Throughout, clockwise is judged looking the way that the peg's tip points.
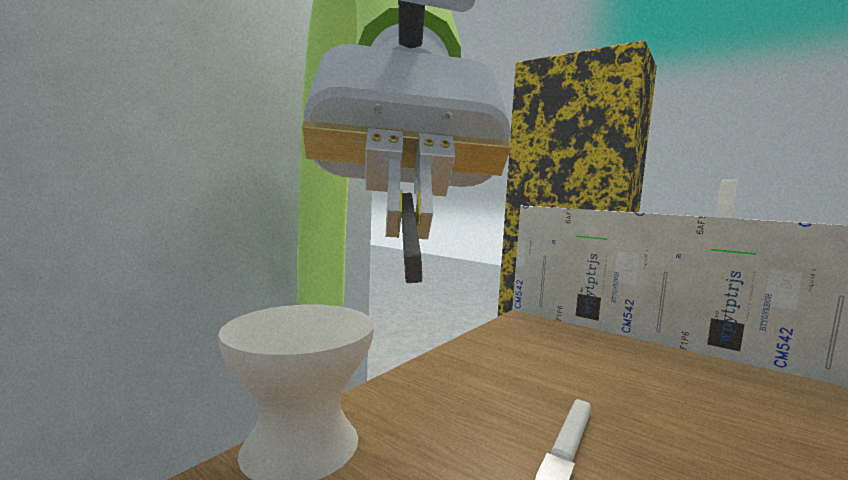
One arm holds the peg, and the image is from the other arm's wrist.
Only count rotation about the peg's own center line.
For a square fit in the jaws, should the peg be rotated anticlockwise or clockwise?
anticlockwise
